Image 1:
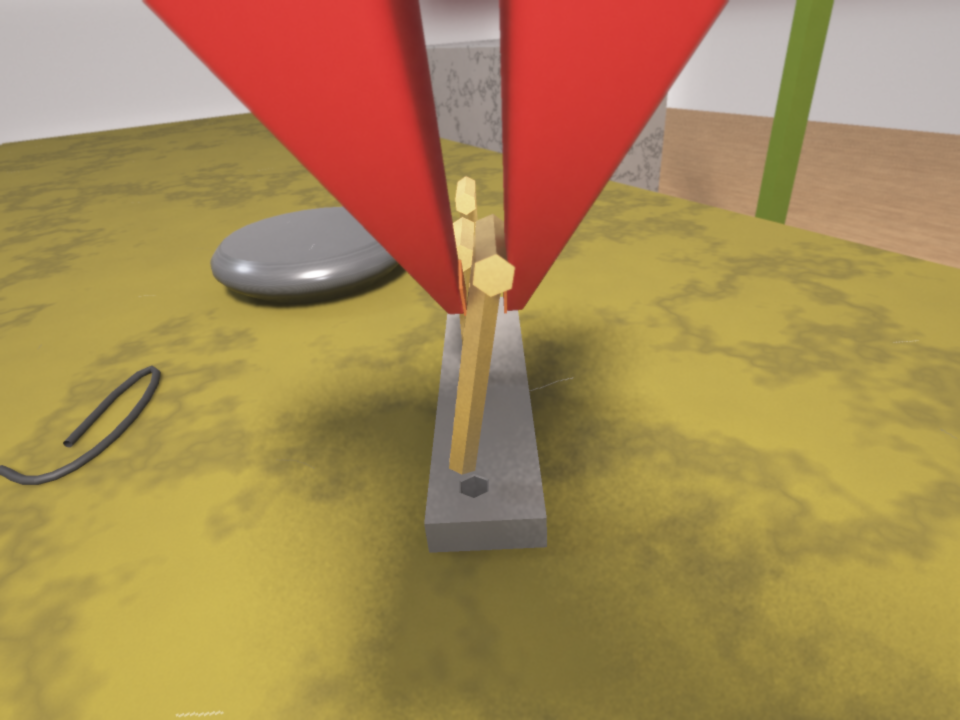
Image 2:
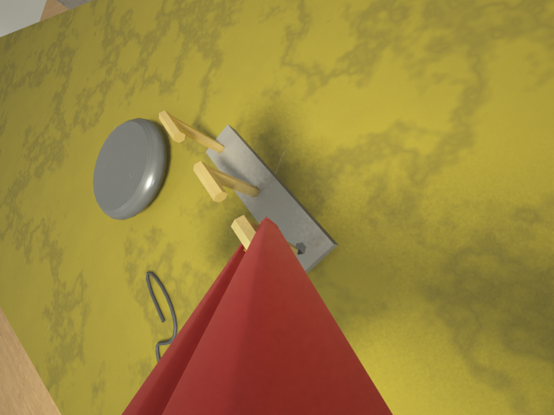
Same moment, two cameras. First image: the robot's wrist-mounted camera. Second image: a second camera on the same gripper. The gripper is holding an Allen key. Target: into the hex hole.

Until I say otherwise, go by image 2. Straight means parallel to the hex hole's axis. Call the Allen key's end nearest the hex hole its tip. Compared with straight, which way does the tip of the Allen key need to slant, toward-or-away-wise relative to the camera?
Toward the camera

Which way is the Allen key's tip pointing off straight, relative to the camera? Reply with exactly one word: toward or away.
away

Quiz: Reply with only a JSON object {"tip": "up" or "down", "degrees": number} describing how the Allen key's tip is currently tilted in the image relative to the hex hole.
{"tip": "down", "degrees": 8}

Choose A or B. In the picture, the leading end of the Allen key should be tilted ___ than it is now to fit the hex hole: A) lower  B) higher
B

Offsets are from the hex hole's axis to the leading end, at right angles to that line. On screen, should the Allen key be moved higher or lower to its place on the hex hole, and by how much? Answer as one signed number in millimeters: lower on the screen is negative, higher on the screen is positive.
+2.4 mm

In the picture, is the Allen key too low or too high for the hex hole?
It's too low in the picture.

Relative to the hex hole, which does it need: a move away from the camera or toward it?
toward
